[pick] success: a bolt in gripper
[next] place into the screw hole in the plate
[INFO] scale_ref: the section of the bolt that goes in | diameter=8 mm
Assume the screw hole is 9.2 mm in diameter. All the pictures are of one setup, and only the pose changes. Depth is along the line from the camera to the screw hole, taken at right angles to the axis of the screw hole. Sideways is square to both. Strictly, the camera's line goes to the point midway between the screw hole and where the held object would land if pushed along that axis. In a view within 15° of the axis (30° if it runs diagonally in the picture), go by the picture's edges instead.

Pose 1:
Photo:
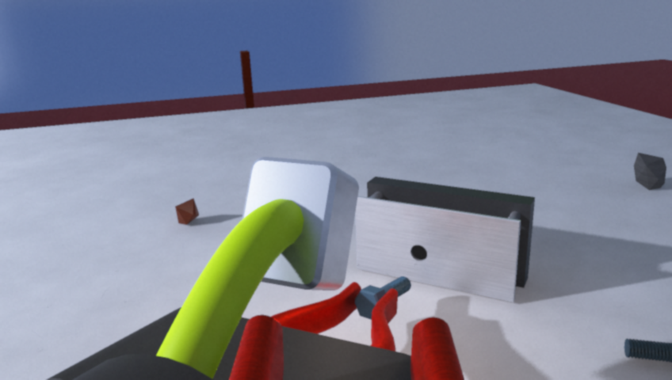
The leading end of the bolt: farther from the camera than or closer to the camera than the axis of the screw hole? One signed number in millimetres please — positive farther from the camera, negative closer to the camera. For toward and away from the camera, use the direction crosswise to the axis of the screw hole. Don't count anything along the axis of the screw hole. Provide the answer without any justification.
3.8

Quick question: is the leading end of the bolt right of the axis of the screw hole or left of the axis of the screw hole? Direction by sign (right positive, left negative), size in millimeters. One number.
4.1

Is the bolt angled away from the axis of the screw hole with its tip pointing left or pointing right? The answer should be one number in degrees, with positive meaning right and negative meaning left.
11

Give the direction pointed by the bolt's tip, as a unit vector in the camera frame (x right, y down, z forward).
[0.56, -0.12, 0.82]

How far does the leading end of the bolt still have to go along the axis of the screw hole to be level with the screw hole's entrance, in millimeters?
24.2 mm

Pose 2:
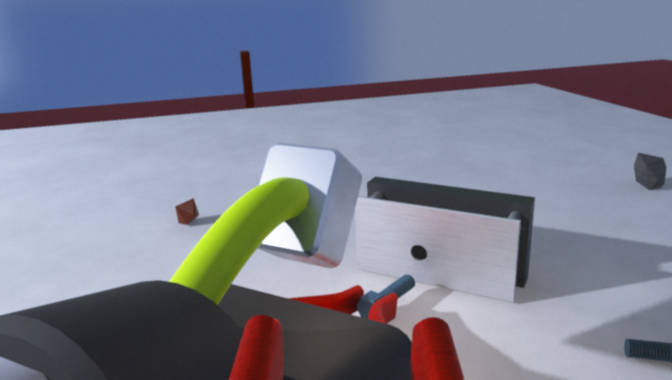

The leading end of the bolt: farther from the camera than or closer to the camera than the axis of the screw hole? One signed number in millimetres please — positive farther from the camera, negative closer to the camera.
8.9

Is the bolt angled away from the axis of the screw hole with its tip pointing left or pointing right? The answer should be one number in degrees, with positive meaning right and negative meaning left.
11

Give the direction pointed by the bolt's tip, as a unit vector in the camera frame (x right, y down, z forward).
[0.65, -0.28, 0.71]

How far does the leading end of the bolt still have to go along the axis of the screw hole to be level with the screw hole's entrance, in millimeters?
12.5 mm

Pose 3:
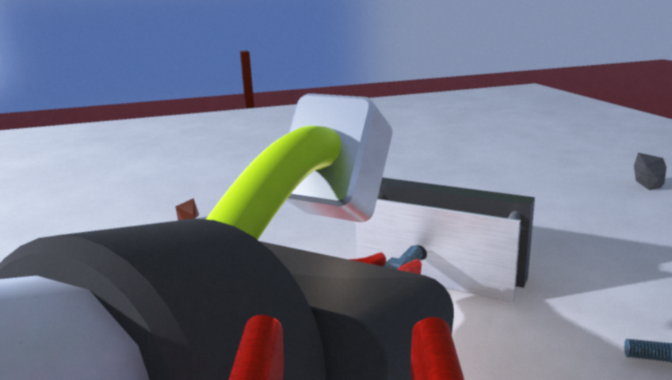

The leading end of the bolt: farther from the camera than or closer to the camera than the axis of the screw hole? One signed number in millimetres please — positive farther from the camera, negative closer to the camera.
-2.7

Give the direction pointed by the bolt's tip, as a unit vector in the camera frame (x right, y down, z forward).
[0.42, -0.21, 0.88]

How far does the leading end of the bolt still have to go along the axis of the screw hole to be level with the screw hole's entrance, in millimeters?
5.9 mm

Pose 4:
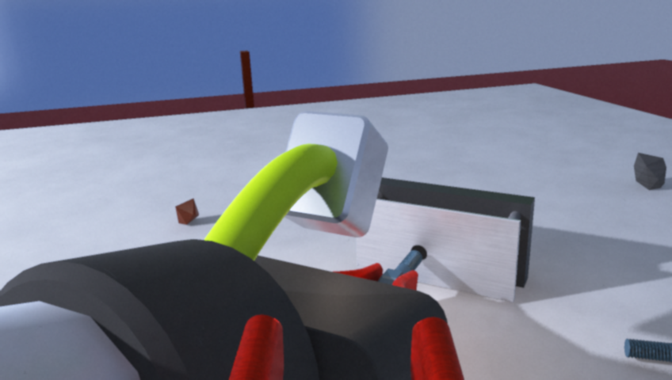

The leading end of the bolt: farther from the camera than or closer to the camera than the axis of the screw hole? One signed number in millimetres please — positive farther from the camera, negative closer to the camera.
0.0

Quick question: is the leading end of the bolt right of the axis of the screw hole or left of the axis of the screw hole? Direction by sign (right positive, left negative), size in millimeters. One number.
0.0

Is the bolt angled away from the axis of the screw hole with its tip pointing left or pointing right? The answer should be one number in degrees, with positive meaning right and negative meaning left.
0

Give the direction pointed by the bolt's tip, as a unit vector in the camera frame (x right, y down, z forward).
[0.47, -0.31, 0.83]

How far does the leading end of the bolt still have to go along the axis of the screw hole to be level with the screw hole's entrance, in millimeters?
5.2 mm

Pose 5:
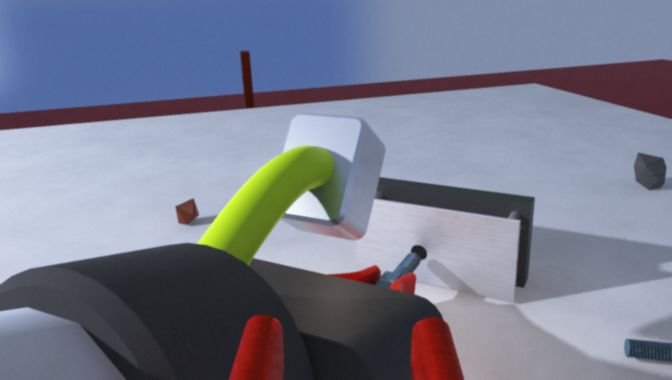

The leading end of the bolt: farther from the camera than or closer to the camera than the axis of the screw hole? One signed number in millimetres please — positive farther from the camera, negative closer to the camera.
0.0

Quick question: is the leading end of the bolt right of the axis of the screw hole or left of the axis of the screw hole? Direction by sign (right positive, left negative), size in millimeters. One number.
0.0

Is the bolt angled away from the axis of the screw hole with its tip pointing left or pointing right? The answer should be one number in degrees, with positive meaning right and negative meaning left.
0

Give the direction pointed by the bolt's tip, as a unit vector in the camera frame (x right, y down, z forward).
[0.47, -0.31, 0.83]

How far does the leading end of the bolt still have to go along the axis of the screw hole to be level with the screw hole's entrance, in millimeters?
7.8 mm

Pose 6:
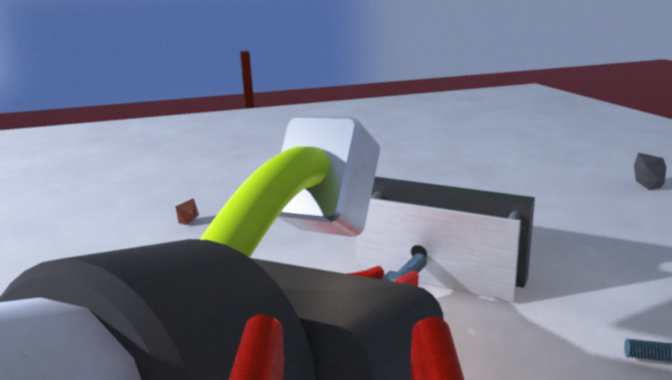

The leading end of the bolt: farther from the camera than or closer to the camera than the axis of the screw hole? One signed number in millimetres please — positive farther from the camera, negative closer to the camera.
1.1

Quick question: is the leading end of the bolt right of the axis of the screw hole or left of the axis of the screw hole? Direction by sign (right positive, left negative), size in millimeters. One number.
2.9

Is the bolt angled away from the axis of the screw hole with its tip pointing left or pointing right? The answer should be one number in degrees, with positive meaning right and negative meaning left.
4

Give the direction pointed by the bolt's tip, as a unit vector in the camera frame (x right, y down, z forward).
[0.53, -0.30, 0.80]

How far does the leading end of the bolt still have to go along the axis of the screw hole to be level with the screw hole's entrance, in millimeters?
2.8 mm

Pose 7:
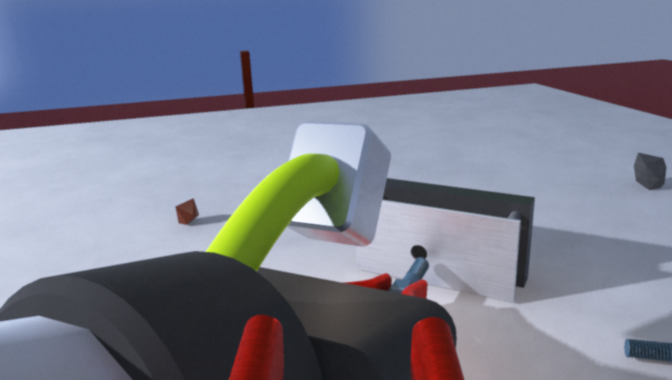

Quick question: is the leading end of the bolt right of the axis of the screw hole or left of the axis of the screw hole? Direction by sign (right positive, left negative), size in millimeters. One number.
4.8

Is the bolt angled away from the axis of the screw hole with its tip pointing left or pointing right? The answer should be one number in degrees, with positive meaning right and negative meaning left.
-3

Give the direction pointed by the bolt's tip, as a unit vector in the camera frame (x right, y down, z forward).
[0.43, -0.35, 0.83]

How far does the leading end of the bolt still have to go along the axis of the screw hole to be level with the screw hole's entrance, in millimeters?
6.9 mm

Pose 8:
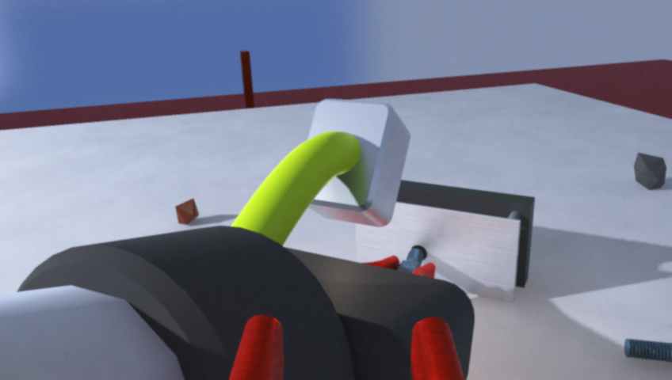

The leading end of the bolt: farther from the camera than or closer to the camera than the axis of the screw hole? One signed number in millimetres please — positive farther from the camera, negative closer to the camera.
-0.2

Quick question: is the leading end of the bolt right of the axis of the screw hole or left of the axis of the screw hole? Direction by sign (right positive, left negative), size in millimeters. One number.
-0.4

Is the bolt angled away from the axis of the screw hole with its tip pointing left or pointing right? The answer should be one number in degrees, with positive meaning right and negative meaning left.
-7

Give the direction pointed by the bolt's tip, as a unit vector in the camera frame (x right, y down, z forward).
[0.24, -0.19, 0.95]

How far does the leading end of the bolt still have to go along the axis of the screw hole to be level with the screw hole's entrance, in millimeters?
3.9 mm
